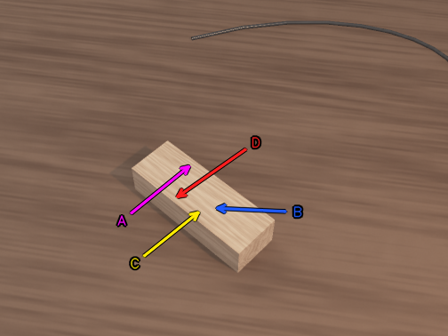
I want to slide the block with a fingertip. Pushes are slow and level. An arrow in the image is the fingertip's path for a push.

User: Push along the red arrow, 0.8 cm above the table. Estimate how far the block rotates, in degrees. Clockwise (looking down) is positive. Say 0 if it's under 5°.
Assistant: -32
